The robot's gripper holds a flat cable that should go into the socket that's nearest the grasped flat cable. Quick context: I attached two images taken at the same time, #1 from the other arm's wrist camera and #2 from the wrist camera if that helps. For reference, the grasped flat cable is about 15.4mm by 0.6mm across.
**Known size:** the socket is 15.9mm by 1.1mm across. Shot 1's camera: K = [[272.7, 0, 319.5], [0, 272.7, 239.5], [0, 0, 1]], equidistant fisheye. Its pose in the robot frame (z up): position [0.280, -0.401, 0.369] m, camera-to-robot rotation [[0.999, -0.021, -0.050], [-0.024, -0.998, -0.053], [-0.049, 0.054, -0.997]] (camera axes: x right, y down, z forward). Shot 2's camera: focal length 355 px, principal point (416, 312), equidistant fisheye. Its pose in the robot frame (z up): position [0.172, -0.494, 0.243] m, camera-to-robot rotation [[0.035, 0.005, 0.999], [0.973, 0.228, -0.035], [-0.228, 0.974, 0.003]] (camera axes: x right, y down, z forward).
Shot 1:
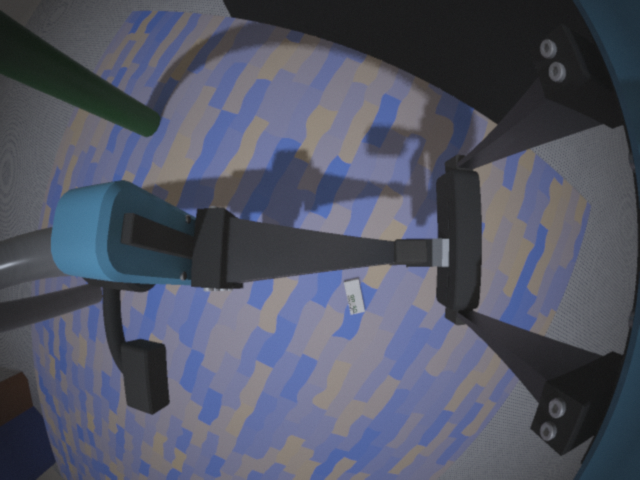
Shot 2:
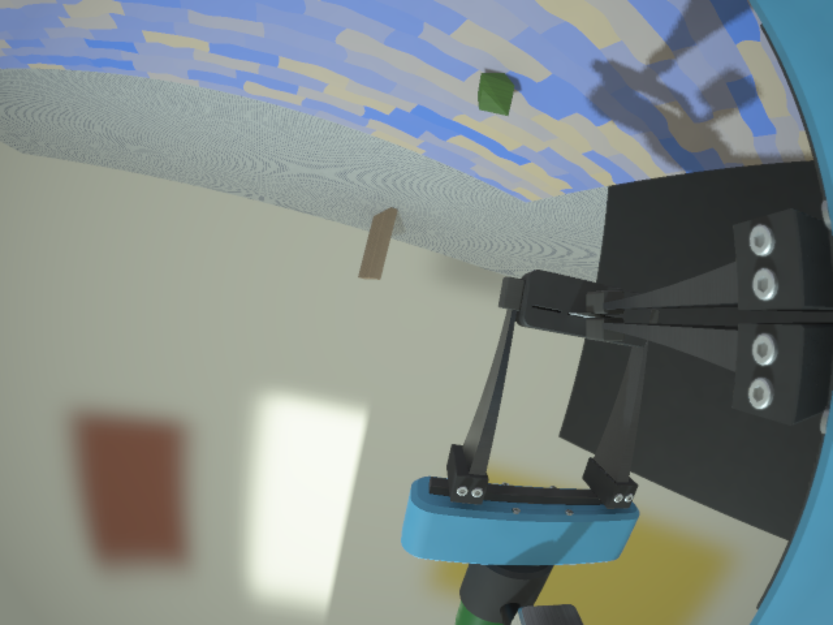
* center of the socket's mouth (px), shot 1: (448, 252)
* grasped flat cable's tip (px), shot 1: (448, 252)
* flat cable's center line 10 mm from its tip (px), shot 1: (432, 252)
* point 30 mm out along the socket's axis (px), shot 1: (398, 252)
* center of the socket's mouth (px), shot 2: (581, 316)
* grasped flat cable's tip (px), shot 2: (581, 315)
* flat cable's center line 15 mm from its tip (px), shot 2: (594, 315)
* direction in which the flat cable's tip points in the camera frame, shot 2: [0.01, 0.01, 1.00]
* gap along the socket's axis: 0 mm
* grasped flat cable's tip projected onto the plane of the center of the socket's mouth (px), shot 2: (581, 315)
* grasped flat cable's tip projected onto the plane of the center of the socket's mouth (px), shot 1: (448, 252)
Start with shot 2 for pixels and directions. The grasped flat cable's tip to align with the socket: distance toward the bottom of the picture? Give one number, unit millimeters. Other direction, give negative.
0
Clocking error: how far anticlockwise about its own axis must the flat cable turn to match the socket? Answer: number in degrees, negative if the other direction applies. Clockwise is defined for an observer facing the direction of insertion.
0
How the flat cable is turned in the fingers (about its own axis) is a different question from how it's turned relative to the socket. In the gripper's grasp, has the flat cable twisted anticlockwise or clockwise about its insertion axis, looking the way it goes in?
Clockwise
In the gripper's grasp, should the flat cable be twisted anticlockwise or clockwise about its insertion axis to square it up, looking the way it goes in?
Anticlockwise
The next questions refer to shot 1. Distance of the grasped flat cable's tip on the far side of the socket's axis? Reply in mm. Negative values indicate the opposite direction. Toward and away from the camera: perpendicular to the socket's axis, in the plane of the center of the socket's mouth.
0
